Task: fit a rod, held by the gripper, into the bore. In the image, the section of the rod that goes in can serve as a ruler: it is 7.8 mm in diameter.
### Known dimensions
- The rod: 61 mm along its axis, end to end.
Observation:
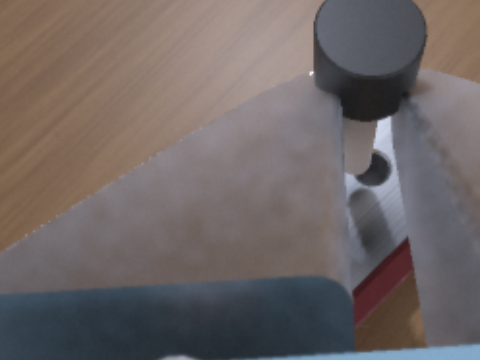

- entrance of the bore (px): (372, 167)
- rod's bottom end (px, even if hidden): (354, 161)
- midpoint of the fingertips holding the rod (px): (365, 107)
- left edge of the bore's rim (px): (355, 167)
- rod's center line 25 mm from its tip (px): (359, 118)
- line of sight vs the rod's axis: 22°
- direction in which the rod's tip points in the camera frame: [-0.07, 0.44, 0.89]
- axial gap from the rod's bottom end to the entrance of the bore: 10.7 mm
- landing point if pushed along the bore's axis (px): (354, 176)
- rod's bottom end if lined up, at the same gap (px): (373, 152)
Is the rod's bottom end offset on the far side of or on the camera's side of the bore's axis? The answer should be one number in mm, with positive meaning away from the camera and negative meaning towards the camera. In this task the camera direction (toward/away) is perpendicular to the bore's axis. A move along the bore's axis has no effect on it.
-2.5
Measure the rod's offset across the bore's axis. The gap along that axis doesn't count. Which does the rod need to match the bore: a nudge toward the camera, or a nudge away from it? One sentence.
It needs a nudge away from the camera.
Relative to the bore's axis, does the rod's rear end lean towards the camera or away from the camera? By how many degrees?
1° away
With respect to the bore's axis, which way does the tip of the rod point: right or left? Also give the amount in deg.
3° left
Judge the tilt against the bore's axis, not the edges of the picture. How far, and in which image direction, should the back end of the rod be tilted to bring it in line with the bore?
3° to the left
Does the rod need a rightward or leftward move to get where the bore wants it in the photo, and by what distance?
Rightward, 4.5 mm
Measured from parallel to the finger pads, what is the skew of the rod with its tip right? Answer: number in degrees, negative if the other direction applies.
-3
